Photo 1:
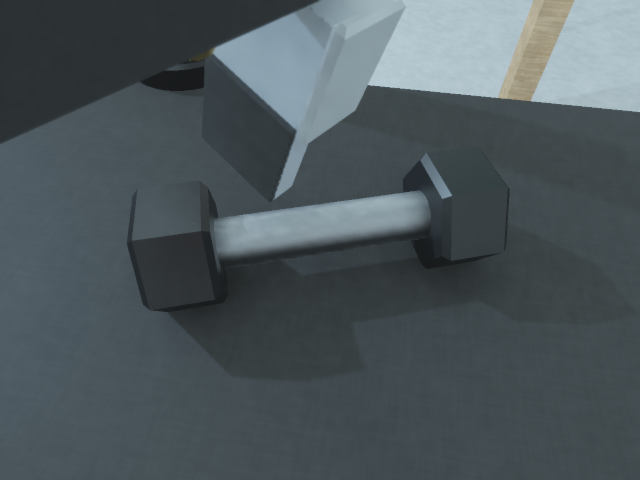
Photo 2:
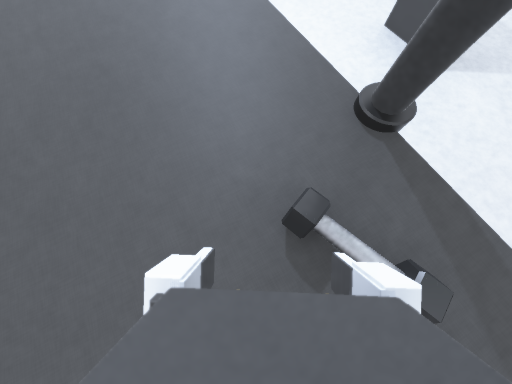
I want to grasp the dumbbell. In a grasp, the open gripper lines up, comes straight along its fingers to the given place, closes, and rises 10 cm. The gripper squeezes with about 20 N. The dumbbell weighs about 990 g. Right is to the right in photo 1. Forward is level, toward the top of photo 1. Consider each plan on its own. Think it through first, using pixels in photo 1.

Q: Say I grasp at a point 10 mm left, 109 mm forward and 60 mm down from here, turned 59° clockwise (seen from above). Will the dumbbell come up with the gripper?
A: Open fingertips: [123, 150] and [282, 167]
Their height above the table: 52 mm
Way in: clear.
Between the pads: nothing. They close 2 mm to the side of it.
Answer: No.

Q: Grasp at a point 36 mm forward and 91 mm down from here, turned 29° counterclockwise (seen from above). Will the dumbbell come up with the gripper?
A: Open fingertips: [167, 428] and [236, 258]
Their height above the table: 21 mm
Way in: a finger hits the dumbbell at [274, 231].
Answer: No
